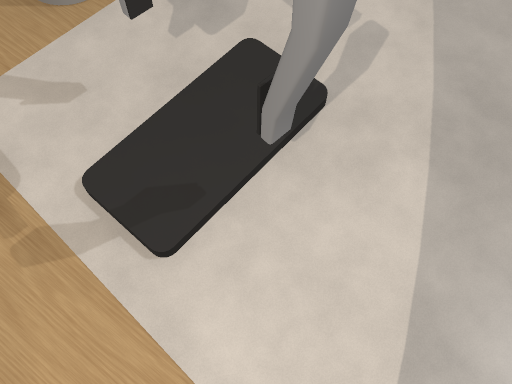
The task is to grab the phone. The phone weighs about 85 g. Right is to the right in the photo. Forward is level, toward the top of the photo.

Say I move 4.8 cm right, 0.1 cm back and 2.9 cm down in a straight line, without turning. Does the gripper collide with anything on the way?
No.
